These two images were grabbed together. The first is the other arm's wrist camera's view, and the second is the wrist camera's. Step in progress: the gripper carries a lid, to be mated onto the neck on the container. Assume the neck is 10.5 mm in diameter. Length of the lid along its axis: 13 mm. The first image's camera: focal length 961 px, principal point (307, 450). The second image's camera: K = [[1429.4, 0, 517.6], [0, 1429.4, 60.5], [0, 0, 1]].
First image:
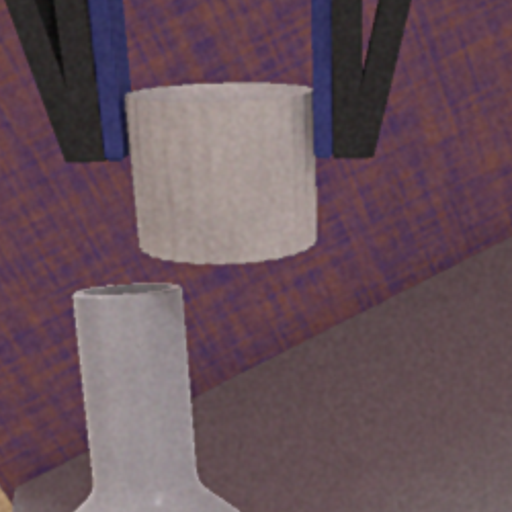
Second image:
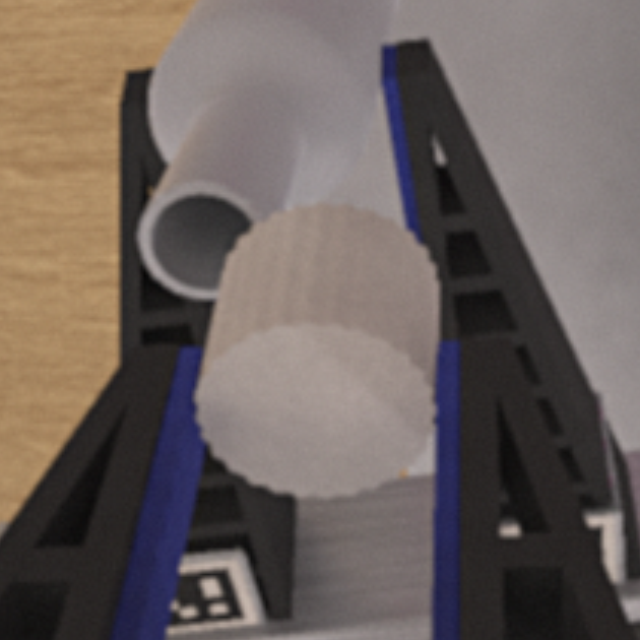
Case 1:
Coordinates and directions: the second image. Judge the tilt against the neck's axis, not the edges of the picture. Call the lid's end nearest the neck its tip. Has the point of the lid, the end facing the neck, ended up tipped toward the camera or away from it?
Toward the camera
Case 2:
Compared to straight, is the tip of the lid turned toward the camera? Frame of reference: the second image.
Yes
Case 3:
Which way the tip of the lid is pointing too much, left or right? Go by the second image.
It points too much to the left.
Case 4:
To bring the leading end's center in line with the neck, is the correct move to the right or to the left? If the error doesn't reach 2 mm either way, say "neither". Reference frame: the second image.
left
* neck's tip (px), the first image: (127, 289)
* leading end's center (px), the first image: (228, 241)
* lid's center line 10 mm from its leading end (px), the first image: (222, 130)
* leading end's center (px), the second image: (331, 289)
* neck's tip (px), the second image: (204, 242)
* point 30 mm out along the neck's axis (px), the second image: (104, 482)
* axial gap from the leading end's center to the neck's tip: 4.3 mm
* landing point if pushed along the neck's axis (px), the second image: (337, 261)
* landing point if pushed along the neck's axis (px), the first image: (231, 287)
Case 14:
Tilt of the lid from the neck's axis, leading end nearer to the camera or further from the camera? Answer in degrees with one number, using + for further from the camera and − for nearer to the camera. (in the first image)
10
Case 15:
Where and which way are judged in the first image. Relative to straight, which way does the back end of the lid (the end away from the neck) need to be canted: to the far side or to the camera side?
Far side
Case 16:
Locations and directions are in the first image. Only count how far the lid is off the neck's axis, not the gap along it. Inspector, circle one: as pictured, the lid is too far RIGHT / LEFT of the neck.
Right
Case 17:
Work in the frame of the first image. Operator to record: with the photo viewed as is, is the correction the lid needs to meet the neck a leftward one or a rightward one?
Leftward
